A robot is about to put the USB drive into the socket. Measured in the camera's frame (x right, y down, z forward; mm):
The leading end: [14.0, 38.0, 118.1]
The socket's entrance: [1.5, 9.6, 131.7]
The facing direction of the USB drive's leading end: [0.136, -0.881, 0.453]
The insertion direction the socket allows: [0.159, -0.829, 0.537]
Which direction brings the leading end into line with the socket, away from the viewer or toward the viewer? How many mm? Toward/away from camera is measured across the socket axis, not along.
toward, 4.1 mm
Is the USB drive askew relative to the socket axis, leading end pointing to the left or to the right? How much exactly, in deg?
left, 1.3°
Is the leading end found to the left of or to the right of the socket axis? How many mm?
right, 17.3 mm
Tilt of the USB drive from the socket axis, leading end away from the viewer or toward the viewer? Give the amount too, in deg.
toward, 5.6°
